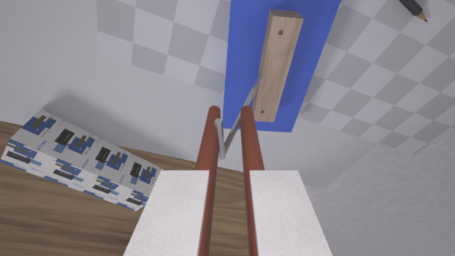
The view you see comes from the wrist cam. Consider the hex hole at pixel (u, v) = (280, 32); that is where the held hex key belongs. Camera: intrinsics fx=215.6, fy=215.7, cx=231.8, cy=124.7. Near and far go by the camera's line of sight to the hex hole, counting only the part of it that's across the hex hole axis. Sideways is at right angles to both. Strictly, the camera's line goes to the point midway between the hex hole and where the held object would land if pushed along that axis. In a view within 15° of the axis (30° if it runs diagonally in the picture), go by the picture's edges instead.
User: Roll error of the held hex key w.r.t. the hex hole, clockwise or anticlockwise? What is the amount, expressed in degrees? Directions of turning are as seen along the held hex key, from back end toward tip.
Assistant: Hard to tell from this view: somewhere between 15 degrees clockwise and 34 degrees anticlockwise. A closer look or another angle would help.
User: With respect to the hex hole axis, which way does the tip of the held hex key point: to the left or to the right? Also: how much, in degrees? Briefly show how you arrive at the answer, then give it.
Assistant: Tip at [261, 74]
50 mm back along its center line: [241, 115]
If it were straight, that would be at [269, 112]
The difference has a component of 27.7 px to the left
At about 1.5 px/mm, that's 27.7 / 1.5 = 18.5 mm
Its back end leans asin(18.5 / 50) = 22° that way, so its tip points to the right
Answer: right, 22 degrees
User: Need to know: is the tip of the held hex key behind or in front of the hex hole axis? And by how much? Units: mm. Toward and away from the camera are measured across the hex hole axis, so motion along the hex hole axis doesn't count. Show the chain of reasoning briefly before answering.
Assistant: Tip at [261, 74], hex hole at [280, 32]
Gap along the axis ≈ 14.6 mm
Pushed straight in, it lands at [259, 65]
Its miss has a component of 23.3 px away from the viewer
Scale that way ≈ 1.14 px/mm
Offset = 23.3 / 1.14 = 20.4 mm
Answer: behind, 20.4 mm
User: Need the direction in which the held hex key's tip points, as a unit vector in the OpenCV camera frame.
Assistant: [0.36, -0.70, 0.61]
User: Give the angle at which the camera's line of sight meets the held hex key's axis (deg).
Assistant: 37 degrees
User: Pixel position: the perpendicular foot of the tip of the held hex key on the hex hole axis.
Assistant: [284, 39]
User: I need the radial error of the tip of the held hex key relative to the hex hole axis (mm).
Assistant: 31.4 mm
